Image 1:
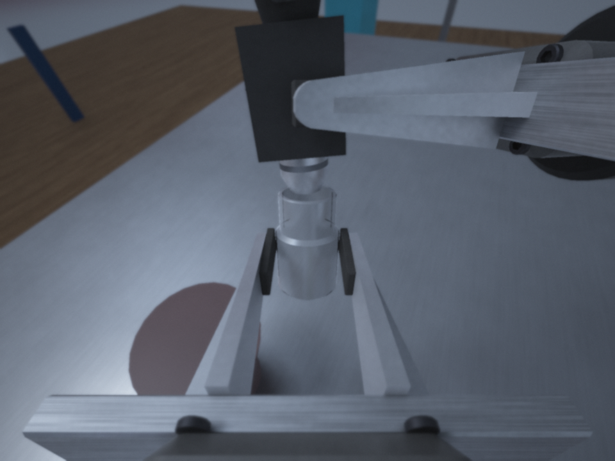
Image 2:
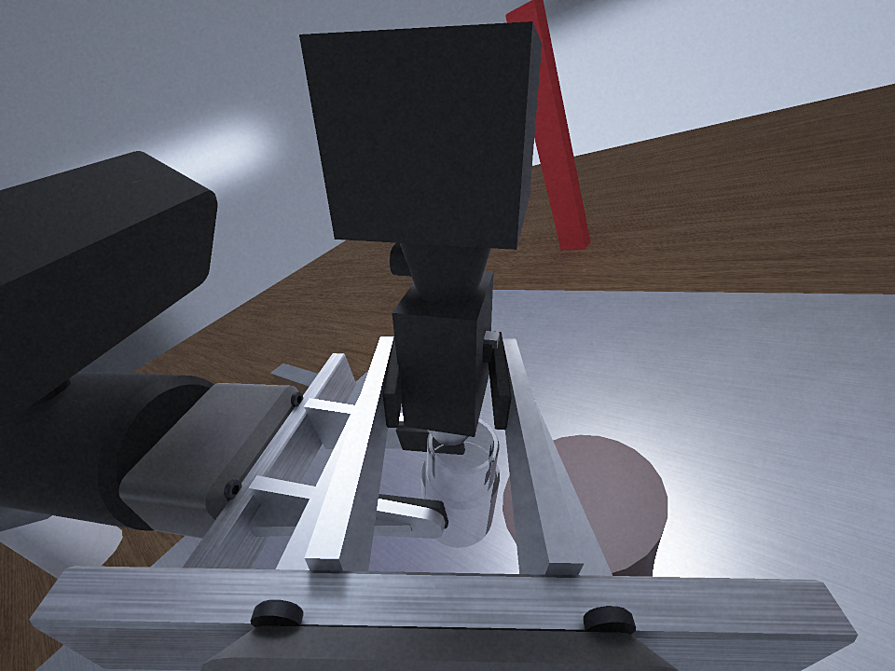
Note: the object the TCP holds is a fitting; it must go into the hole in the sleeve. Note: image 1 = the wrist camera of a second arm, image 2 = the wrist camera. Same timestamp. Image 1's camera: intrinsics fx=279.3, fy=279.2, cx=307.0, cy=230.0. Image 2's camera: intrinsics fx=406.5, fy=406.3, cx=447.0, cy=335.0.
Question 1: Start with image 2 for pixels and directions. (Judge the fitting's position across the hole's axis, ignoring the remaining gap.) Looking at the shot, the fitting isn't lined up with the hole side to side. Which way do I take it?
Right
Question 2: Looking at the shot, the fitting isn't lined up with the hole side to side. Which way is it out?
Left
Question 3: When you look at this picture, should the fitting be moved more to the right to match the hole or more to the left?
right
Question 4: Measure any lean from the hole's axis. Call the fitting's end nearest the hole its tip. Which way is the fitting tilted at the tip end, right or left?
Right
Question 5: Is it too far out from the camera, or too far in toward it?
Too far out from the camera, 0.9 mm.
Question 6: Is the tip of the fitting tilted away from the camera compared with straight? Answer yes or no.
no
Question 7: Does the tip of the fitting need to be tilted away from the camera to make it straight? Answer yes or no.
yes
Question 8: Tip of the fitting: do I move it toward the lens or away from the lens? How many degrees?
Away from the lens, 5.5°
